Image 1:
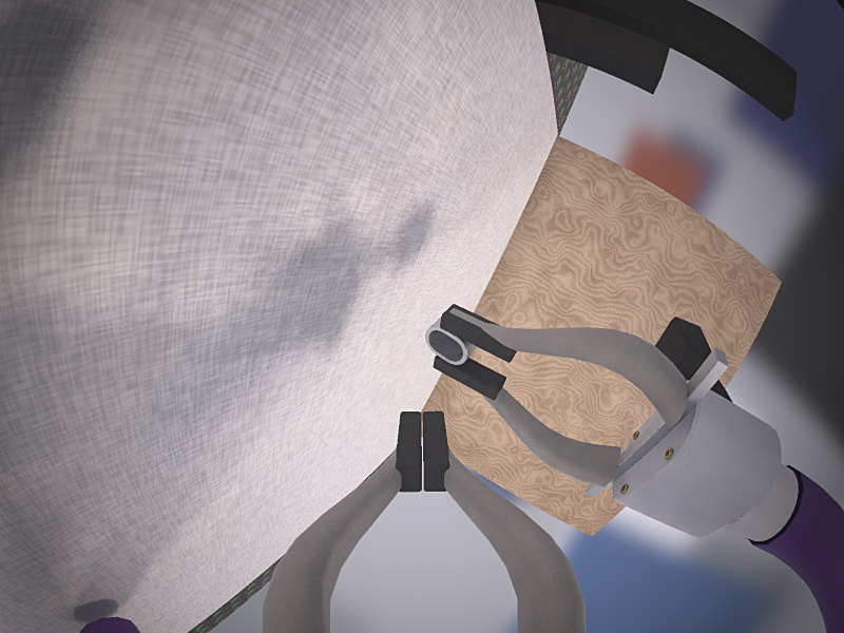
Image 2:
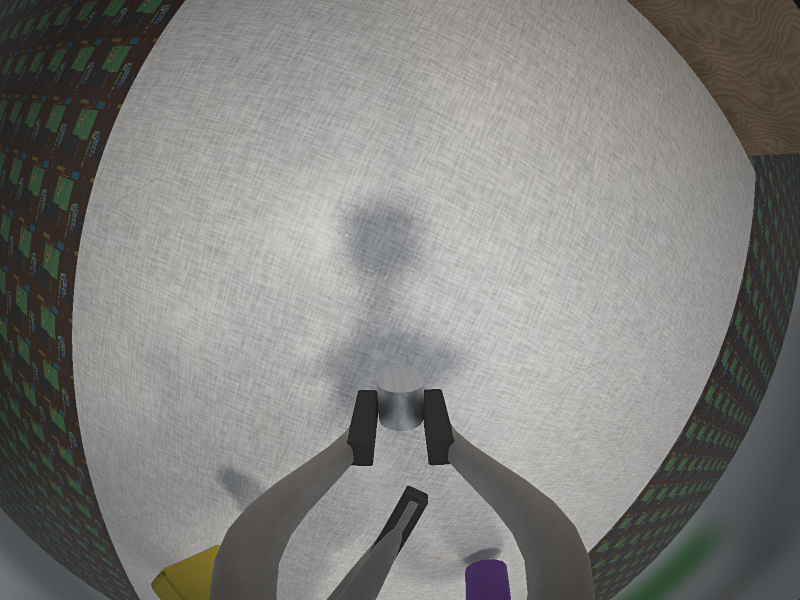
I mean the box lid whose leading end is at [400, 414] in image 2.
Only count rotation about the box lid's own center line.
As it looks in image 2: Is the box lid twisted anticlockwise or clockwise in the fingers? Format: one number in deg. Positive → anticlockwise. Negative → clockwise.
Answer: 7
